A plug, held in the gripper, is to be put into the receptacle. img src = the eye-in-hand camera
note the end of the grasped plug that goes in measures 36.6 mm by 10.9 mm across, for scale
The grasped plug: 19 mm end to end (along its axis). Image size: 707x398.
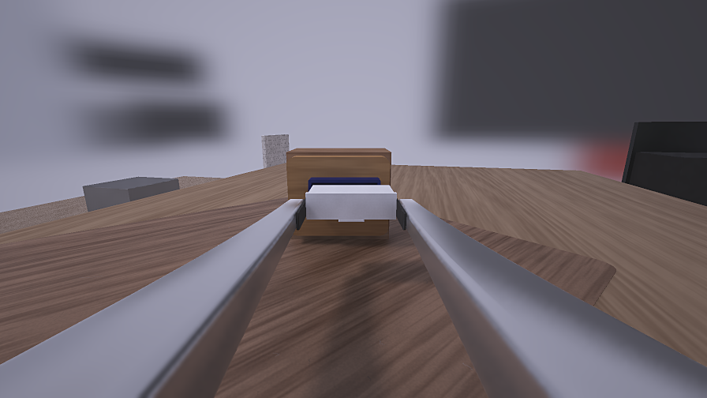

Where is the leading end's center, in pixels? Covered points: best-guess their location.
(351, 196)
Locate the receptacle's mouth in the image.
(344, 192)
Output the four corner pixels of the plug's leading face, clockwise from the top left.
(313, 185), (389, 185), (388, 207), (313, 207)
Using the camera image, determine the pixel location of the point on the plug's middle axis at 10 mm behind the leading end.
(351, 201)
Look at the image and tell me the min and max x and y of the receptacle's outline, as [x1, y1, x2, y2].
[311, 182, 377, 202]
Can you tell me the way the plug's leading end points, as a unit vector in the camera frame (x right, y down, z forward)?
[0.00, -0.24, 0.97]
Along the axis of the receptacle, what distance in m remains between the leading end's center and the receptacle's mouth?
Unclear from nearly end-on: probably 0.011 to 0.028 m. A side view would settle it.
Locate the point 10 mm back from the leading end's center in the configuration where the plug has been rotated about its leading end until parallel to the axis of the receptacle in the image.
(351, 201)
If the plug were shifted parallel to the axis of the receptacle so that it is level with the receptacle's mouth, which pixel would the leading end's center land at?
(351, 186)
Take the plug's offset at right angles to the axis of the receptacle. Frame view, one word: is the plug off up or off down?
up
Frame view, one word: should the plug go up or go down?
down
